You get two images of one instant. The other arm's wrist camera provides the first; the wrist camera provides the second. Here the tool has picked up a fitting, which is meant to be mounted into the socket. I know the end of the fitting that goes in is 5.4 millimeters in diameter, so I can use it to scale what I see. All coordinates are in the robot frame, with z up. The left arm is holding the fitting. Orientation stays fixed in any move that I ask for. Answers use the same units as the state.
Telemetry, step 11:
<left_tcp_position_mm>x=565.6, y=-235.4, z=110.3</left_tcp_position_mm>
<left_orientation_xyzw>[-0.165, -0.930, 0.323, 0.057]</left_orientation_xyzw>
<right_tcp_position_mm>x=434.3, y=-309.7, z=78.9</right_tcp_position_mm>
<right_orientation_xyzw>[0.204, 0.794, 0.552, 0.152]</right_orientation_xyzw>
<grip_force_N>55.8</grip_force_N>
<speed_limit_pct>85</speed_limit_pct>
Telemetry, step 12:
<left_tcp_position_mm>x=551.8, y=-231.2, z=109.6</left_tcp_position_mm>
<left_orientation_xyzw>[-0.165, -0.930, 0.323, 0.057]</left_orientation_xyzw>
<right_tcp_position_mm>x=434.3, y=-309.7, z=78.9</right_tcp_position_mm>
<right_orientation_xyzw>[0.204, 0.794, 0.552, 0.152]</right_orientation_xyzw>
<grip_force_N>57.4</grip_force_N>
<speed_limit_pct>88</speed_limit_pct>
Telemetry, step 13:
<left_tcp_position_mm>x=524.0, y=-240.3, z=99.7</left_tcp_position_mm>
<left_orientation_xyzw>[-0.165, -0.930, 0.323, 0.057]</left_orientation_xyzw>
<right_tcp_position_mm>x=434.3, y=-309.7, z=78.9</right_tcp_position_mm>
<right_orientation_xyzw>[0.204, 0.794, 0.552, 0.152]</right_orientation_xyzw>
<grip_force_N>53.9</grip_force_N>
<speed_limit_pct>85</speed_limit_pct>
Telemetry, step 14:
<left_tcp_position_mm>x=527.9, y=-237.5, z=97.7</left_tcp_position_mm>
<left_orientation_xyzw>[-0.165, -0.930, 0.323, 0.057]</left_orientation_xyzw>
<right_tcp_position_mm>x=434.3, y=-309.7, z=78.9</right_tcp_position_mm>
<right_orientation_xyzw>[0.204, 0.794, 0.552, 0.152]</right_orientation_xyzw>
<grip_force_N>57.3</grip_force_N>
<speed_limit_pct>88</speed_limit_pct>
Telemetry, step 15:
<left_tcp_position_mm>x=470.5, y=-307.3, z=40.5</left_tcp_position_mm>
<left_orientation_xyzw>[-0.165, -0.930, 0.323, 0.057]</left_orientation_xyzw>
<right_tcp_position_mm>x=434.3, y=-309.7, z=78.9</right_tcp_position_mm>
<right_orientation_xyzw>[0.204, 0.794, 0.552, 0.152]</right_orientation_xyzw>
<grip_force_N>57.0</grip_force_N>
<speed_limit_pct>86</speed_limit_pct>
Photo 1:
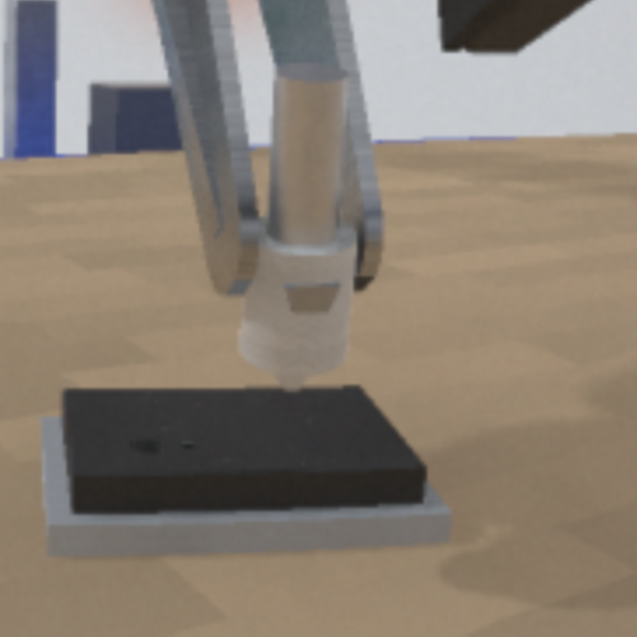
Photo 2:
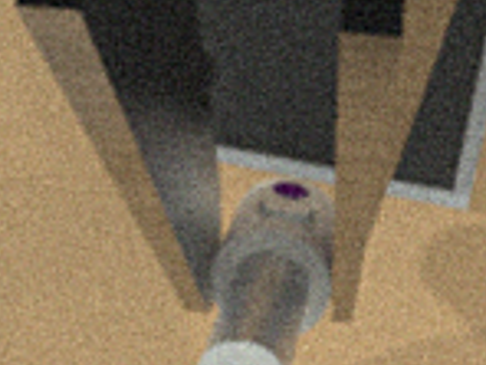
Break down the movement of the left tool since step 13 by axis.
x=-53.5, y=-67.0, z=-59.2
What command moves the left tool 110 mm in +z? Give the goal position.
x=470.5, y=-307.3, z=150.5
